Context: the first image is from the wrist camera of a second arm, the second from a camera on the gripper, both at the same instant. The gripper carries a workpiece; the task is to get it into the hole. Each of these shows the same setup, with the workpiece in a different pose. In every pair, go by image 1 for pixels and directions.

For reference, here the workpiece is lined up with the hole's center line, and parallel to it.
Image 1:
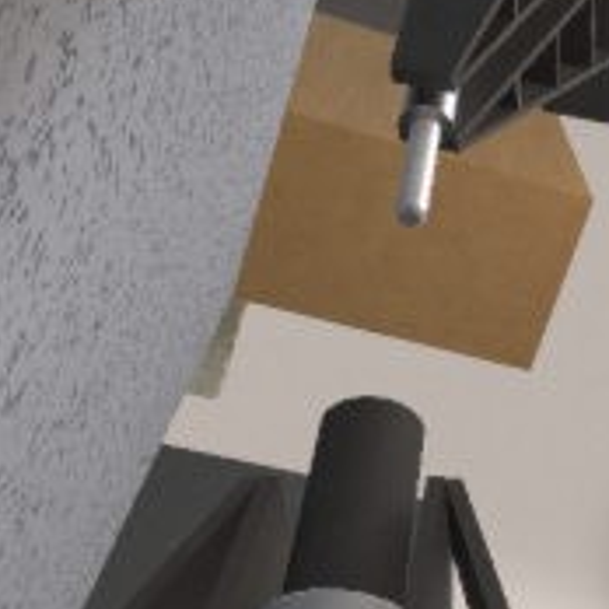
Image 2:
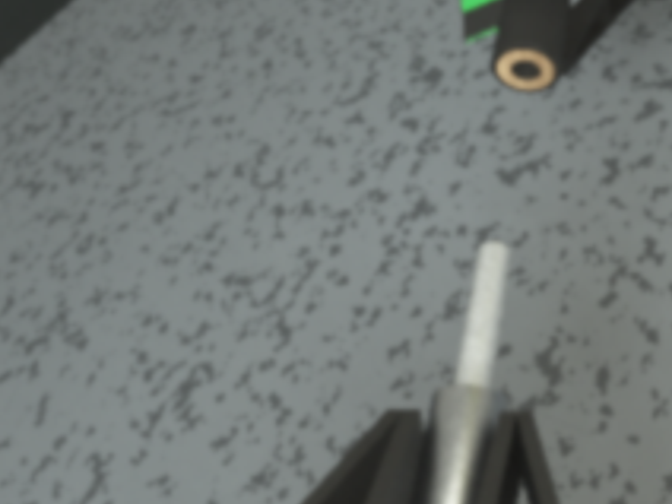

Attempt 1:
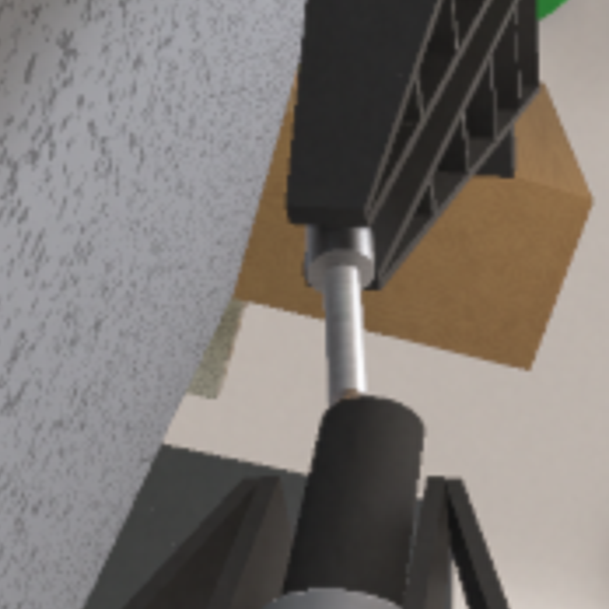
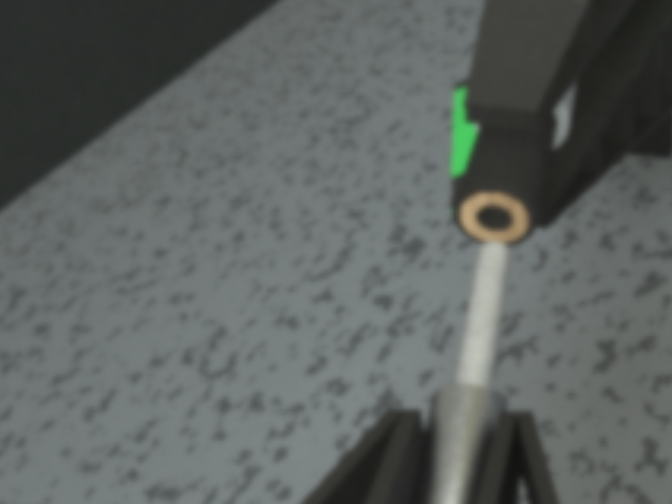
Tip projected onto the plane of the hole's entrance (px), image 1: x=345, y=422

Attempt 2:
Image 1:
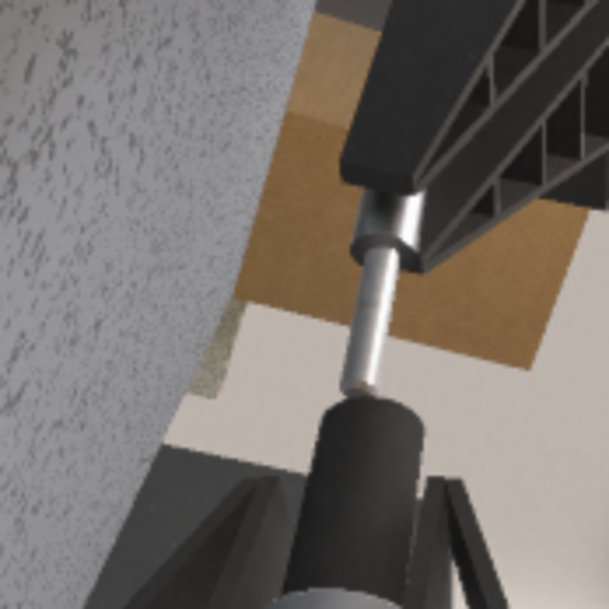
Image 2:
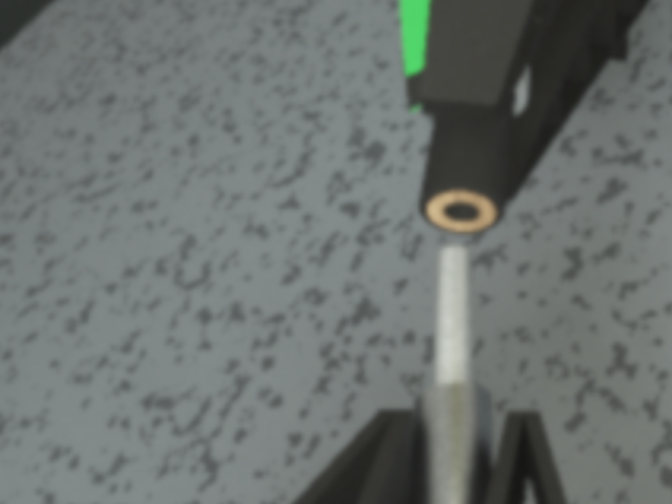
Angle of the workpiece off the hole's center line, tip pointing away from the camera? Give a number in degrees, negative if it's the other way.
+7
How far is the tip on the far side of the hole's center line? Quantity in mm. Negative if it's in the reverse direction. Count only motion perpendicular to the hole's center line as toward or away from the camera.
+1.3
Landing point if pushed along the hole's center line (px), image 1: x=350, y=428

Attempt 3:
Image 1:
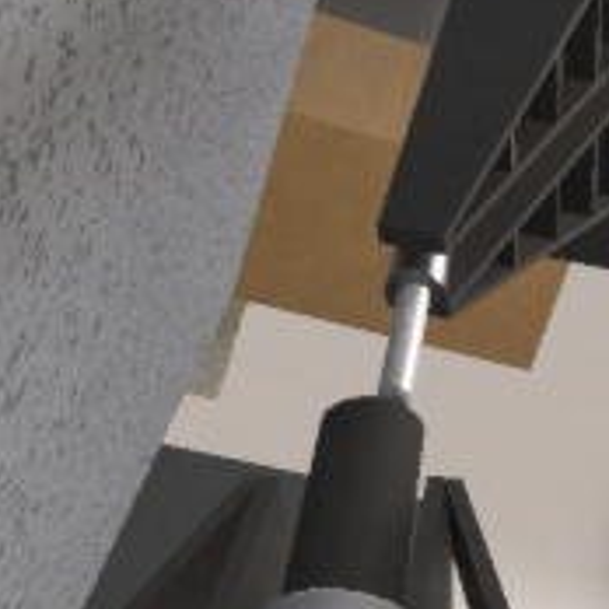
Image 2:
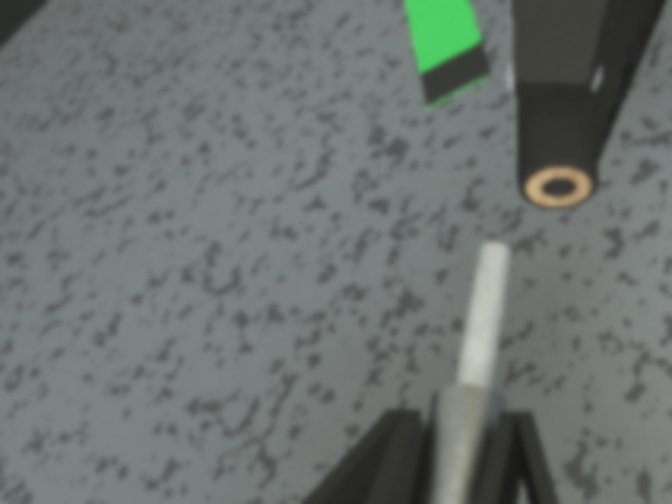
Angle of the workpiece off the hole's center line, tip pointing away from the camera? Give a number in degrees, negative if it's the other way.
-7
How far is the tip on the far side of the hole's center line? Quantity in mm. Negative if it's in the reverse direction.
+7.5
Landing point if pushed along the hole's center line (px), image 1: x=382, y=467

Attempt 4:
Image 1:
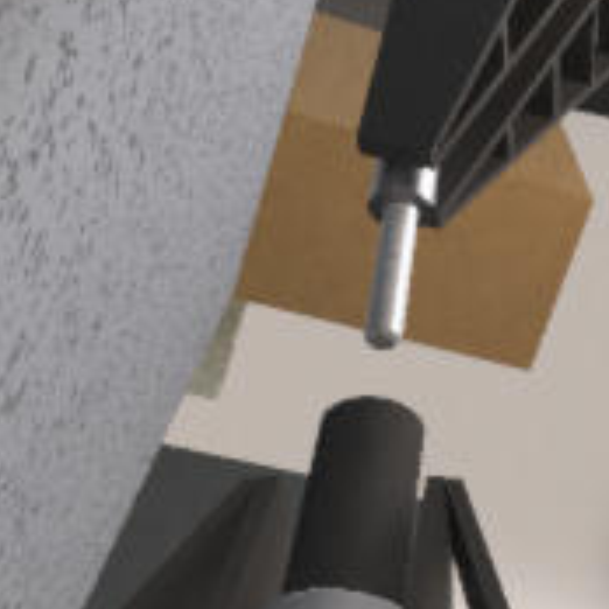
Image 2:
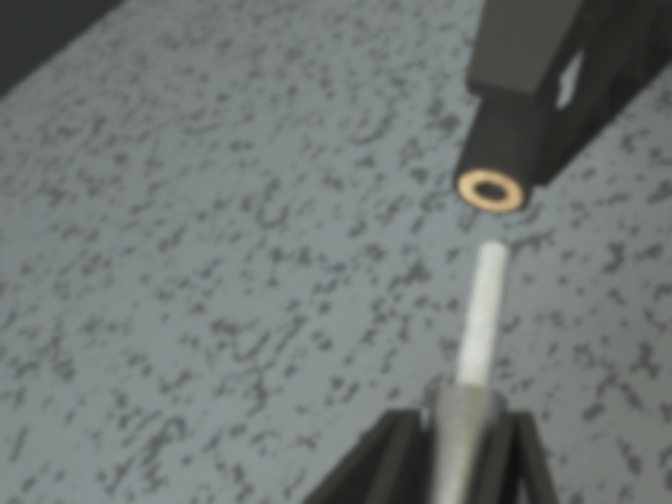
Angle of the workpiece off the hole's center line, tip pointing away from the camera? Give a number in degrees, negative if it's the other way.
+6
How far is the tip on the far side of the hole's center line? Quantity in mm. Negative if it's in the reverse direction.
-2.7
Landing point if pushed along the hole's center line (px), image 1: x=370, y=408

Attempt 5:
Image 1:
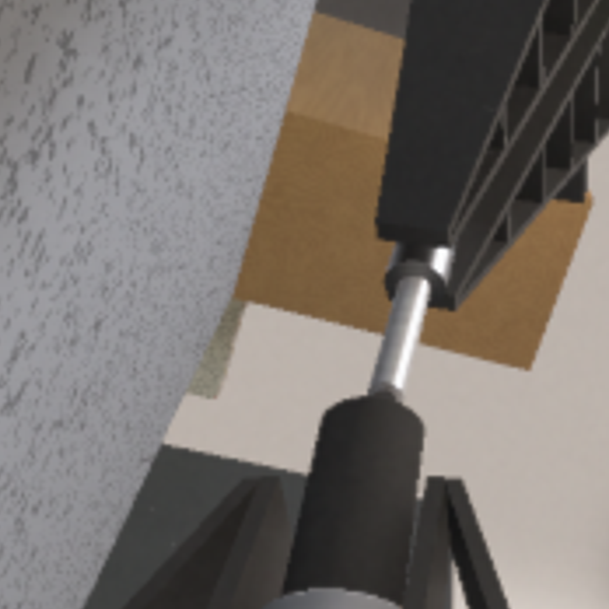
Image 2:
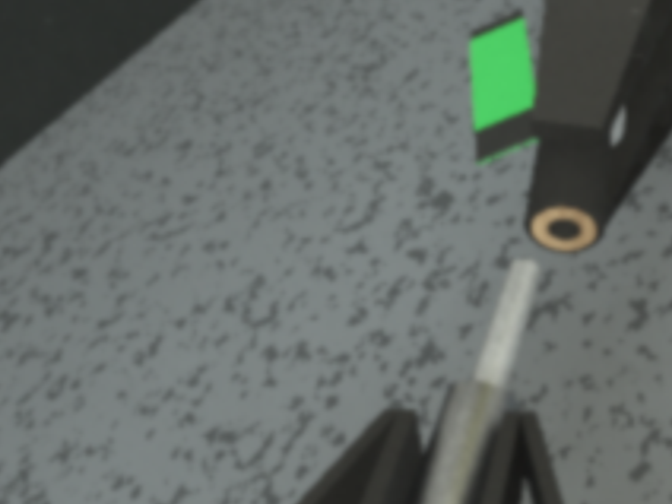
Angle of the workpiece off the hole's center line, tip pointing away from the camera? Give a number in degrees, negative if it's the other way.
-6
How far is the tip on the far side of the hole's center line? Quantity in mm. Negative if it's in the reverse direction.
+3.9
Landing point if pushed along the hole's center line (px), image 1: x=376, y=447
